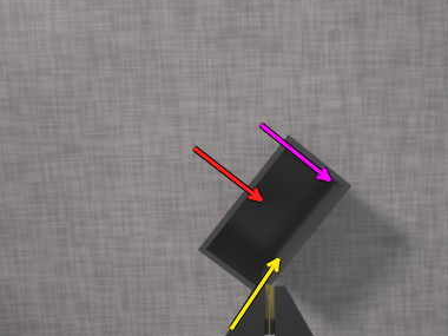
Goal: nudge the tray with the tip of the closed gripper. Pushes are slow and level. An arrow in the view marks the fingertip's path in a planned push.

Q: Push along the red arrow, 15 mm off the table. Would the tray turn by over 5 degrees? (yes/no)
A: no
